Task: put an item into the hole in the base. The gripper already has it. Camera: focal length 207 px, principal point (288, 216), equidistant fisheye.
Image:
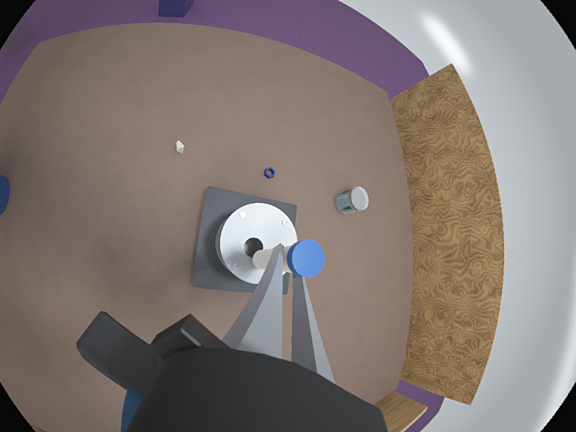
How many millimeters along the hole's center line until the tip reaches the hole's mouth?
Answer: Unclear at this size: about 0 to 21 mm. A closer look would help.
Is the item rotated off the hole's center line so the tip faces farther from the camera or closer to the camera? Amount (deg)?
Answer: 0°
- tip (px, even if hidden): (261, 259)
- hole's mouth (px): (253, 247)
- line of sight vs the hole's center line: 16°
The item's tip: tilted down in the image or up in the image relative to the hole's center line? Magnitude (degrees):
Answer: down, 4°
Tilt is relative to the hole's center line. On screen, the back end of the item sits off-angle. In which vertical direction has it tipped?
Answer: Up
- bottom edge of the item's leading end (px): (260, 268)
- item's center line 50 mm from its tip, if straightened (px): (279, 263)
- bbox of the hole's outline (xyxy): [243, 237, 263, 257]
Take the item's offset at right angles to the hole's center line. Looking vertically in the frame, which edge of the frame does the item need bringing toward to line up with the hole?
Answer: The top edge
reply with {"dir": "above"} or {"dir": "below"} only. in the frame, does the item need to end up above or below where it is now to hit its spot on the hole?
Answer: {"dir": "above"}
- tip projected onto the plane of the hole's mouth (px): (259, 258)
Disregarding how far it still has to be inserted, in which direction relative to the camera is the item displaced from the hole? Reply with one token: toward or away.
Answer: away
